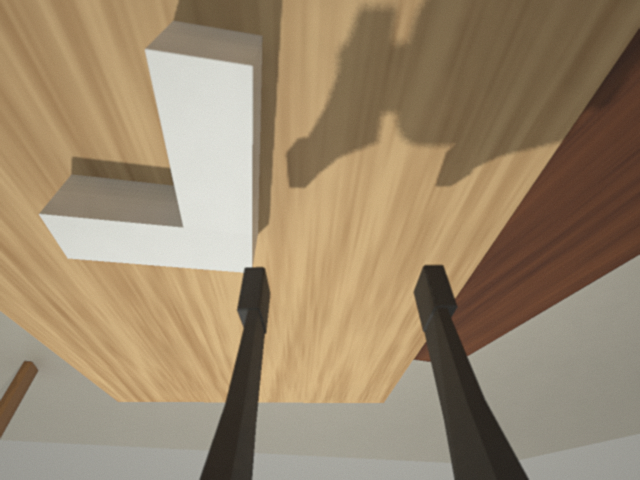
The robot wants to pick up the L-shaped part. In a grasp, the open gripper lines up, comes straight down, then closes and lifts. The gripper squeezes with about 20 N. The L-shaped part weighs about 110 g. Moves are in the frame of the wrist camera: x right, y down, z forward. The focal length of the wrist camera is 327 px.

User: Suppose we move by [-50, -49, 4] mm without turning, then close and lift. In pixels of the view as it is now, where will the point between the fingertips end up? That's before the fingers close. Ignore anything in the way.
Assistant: [224, 163]

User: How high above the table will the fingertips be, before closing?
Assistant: 11 mm

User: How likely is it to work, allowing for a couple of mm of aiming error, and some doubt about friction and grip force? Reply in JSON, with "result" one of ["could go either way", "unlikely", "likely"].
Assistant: {"result": "likely"}

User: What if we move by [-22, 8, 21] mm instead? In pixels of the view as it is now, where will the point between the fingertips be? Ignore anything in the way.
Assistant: [293, 291]

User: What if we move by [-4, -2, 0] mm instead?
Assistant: [332, 275]
